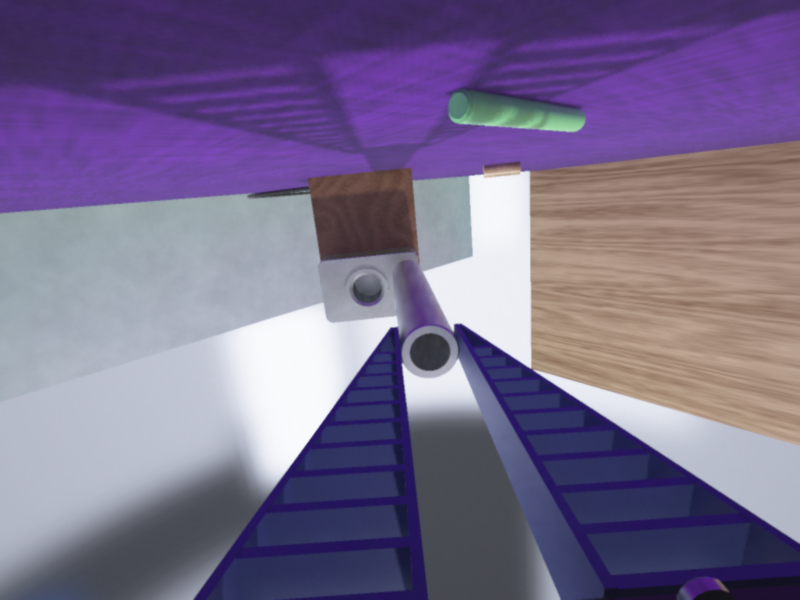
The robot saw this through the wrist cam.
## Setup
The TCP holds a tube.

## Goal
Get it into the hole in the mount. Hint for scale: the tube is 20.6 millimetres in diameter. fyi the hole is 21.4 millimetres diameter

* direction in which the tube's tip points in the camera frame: [-0.04, -0.26, 0.97]
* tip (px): (407, 275)
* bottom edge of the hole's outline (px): (367, 303)
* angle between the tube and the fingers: 0.0 degrees

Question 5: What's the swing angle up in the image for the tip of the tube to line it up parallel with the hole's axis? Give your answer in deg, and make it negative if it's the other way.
0.1
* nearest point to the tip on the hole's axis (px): (365, 296)
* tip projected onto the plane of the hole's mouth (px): (406, 269)

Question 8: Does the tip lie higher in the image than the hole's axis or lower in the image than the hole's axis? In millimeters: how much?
higher, 14.5 mm

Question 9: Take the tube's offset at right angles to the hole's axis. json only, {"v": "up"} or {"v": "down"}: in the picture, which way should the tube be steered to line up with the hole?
{"v": "down"}
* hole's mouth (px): (367, 289)

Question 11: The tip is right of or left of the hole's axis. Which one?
right

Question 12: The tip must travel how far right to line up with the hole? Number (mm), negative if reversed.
-28.4
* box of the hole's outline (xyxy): [352, 275, 381, 303]
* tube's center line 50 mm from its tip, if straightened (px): (412, 294)

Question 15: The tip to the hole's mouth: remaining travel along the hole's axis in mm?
Hard to tell when looking along the axis: about 10 to 39 mm. A side view would help.
